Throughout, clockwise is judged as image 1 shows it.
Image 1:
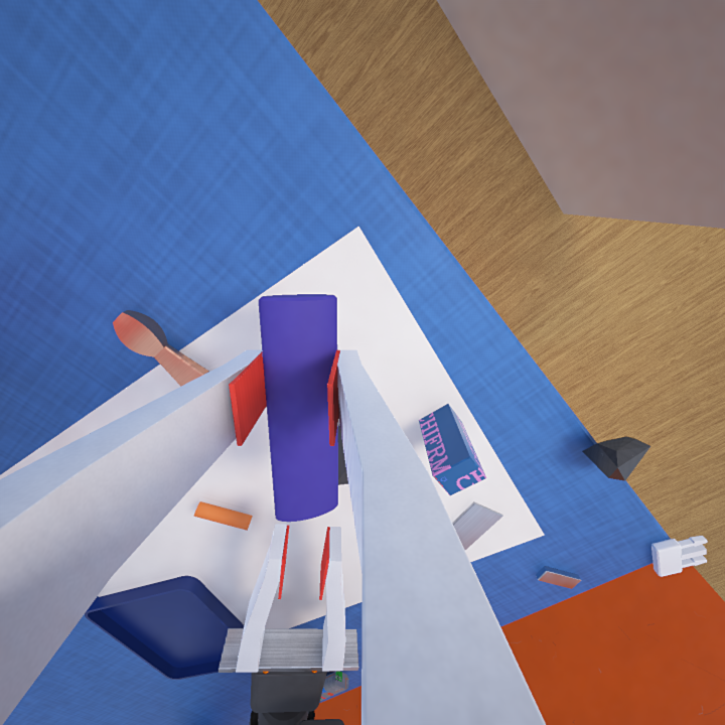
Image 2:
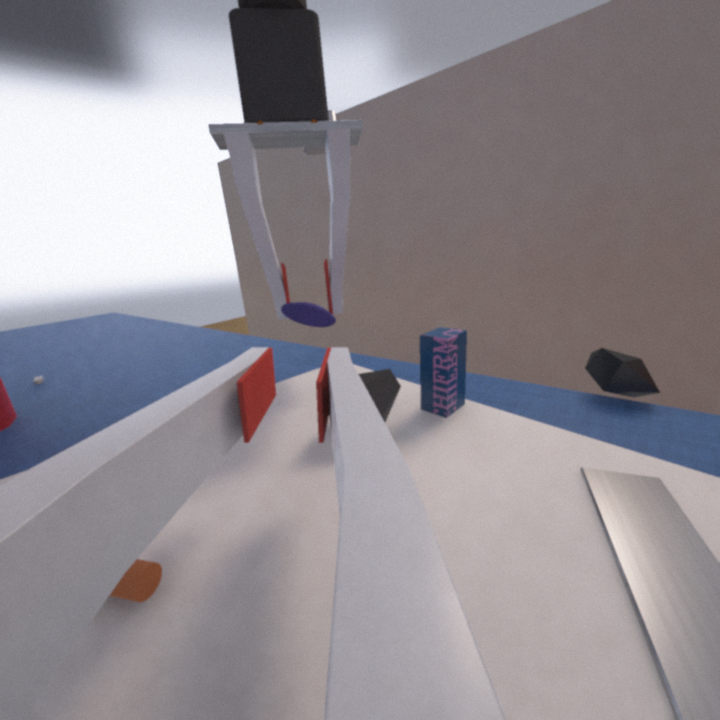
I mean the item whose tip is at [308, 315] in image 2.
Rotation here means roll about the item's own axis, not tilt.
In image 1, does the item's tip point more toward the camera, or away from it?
Away

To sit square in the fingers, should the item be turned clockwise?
Yes

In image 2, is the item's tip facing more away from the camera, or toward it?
Toward
